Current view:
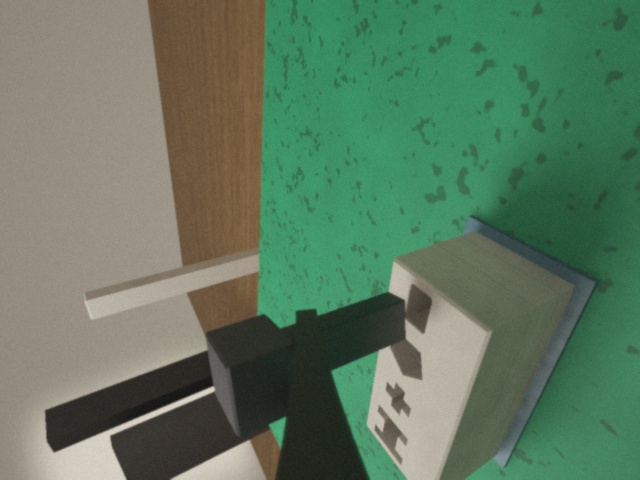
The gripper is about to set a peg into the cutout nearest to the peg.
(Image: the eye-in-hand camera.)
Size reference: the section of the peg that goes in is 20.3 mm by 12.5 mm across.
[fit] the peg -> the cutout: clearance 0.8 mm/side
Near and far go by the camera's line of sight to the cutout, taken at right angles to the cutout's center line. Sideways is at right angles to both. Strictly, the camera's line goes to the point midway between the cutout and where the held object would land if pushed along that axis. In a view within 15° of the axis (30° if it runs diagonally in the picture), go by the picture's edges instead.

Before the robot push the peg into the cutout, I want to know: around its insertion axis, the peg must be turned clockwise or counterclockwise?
Clockwise

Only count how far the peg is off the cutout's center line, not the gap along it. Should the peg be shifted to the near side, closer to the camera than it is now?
Yes

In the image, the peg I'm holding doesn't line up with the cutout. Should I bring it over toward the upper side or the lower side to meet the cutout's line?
lower

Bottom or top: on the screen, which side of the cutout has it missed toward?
top

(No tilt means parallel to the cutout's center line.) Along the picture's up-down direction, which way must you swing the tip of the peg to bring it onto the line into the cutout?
Upward

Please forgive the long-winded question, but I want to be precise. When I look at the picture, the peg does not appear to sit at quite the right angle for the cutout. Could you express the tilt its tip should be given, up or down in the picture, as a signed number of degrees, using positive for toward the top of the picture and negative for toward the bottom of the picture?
+2°
